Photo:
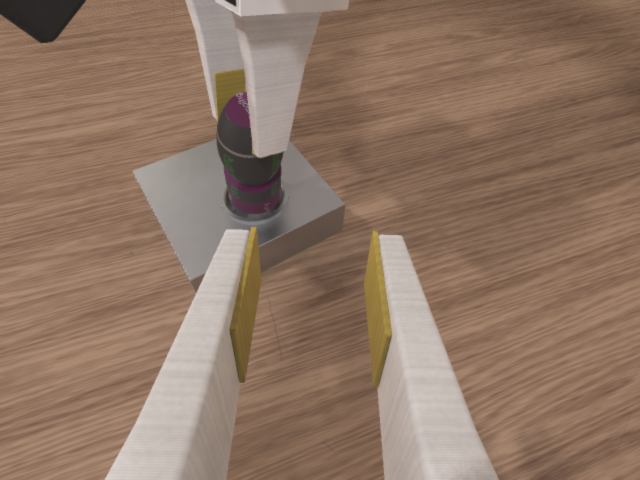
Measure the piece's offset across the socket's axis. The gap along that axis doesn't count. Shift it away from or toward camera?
Away
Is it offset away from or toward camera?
Toward
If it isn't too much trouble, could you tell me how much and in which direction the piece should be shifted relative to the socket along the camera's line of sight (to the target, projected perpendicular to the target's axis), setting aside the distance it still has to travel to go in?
2 mm away from the camera
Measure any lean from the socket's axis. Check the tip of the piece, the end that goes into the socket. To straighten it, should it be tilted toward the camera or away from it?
Toward the camera
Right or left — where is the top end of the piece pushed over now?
It is pushed over to the right.
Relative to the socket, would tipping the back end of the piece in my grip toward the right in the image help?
No
